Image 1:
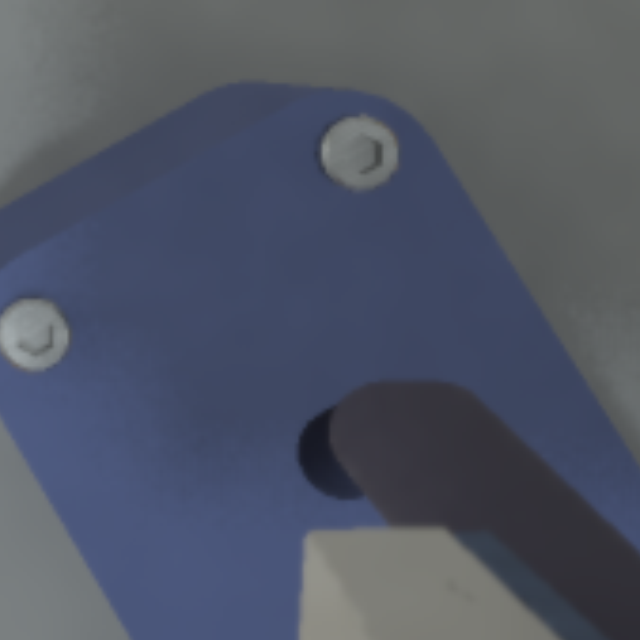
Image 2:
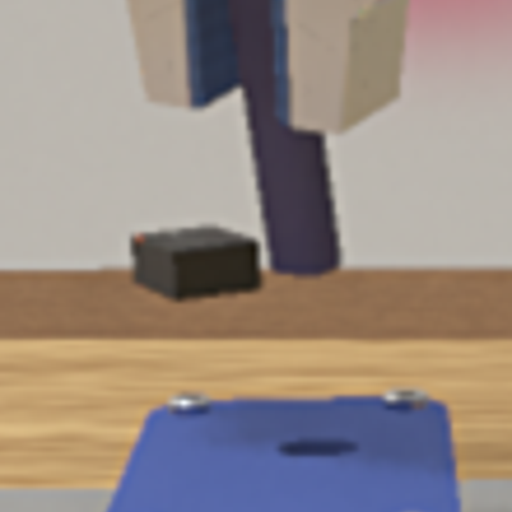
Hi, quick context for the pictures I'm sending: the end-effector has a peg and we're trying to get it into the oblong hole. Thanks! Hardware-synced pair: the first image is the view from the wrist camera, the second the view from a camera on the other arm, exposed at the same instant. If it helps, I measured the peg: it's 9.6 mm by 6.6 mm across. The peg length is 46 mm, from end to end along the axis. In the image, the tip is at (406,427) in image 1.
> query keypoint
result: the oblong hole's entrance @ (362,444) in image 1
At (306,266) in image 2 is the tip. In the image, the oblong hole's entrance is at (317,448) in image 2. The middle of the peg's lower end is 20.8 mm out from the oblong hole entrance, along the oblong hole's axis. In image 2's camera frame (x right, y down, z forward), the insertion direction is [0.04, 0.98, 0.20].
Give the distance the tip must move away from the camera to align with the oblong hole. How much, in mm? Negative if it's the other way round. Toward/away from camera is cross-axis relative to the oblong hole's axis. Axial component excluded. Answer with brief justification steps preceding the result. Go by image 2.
Image 2: tip at (306,266), oblong hole at (317,448)
Image 1: tip at (406,427), oblong hole at (362,444)
Let g be the gap along the axis, d the offset away from image 2's camera, and s the offset to the right in image 2
s ≈ -0.6 mm
In image 2 it looks 22.3 mm out along the axis: 0.96 g + 0.27 d = 22.3
In image 1 it looks 1.3 mm out along the axis: 0.41 g - 0.85 d + 0.33 s = 1.3
Solving: g = 20.9 mm, d = 8.3 mm
Answer: -8.3
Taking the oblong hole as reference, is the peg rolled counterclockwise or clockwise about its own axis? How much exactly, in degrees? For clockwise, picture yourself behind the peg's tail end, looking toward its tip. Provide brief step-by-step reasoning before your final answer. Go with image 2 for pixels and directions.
Across its tip, its midline runs from (277,264) to (336,269)
Matched to the oblong hole, that would run from (271,271) to (340,262)
So it's rolled about 30° clockwise
Answer: Clockwise, 30°
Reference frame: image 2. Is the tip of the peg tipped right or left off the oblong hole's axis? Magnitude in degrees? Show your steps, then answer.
Tip at (306,266)
30 mm back along its center line: (271,32)
If it were straight, that would be at (297,23)
The difference has a component of 25.8 px left
At about 8.37 px/mm, that's 25.8 / 8.37 = 3.1 mm
Its tail end leans asin(3.1 / 30) = 6° that way, so its tip points right
Answer: Right, 6°
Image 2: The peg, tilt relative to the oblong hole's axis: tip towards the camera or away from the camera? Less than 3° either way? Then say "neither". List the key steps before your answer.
If it were straight, the peg would be seen about 79° from end-on
It's seen about 69° from end-on
Its tail end leans 79 - 69 = 10° towards the camera, so its tip points away from the camera
Answer: Away
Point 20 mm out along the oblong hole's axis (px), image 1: (488,534)
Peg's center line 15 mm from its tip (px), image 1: (530,565)
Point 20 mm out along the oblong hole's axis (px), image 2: (312,286)
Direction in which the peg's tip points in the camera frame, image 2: [0.15, 0.92, 0.36]
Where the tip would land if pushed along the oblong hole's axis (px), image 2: (311,430)
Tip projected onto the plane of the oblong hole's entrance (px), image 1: (292,354)
